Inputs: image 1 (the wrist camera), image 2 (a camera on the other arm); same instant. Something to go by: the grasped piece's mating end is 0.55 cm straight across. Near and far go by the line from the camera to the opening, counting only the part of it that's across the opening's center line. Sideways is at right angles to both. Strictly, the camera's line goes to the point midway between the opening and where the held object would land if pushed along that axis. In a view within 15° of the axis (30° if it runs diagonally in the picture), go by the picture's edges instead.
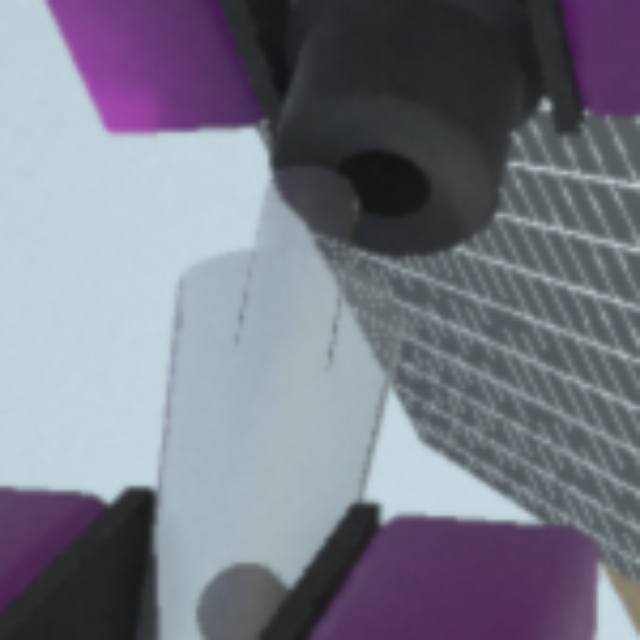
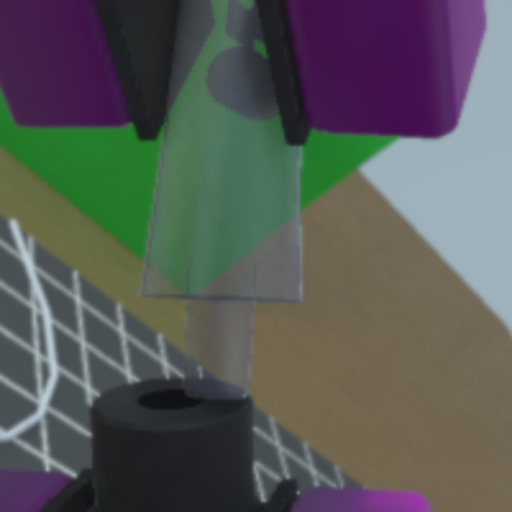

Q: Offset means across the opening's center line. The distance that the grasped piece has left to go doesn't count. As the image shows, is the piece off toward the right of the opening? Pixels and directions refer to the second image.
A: Yes
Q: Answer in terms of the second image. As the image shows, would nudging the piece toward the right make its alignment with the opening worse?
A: Yes
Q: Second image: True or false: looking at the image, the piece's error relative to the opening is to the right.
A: True
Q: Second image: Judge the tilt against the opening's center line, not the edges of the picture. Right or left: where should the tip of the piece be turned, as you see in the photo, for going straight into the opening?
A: right
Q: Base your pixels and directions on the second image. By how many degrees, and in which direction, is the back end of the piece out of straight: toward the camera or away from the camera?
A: 11°, away from the camera
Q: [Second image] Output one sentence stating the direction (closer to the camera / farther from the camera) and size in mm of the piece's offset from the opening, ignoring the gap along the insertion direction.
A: The piece is 2 mm closer to the camera.
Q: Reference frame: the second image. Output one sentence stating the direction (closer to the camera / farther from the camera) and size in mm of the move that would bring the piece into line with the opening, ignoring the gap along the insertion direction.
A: Move it 2 mm farther from the camera.
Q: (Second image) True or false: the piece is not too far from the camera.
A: True
